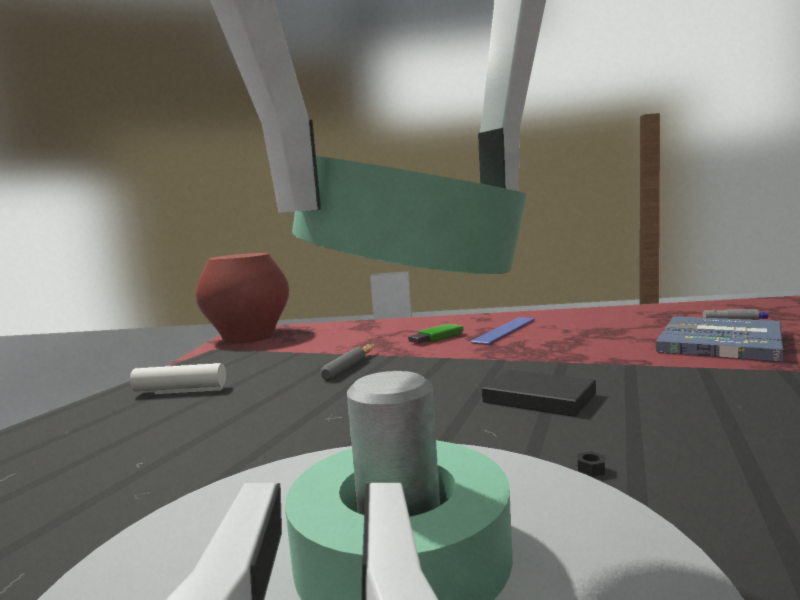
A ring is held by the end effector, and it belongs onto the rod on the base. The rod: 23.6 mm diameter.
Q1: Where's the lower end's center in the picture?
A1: [402, 249]

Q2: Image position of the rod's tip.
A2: [389, 381]

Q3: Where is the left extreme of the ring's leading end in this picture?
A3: [293, 231]

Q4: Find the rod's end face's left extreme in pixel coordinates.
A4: [353, 384]

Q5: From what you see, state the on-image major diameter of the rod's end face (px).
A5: 71 px

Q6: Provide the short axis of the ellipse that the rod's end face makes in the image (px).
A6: 22 px

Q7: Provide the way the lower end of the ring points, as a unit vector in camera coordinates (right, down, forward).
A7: [-0.17, 0.96, 0.20]

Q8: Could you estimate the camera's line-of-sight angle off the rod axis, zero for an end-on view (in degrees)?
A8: 72°

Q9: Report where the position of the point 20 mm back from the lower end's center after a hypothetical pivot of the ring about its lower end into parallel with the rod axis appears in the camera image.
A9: [397, 178]

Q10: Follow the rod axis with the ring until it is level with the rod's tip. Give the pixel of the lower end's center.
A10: [410, 366]

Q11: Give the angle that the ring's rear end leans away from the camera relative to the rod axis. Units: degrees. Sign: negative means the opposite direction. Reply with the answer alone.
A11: -3

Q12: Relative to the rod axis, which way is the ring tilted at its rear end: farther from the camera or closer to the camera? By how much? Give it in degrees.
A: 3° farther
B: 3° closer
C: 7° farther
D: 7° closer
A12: B

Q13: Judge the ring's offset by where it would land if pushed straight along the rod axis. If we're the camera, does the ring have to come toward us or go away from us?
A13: toward us

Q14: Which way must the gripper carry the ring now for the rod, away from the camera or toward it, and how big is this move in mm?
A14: Toward the camera, 13.1 mm.

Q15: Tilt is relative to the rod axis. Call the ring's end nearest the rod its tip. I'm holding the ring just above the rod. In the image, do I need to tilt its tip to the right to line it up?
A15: Yes

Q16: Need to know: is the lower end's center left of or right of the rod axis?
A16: Right
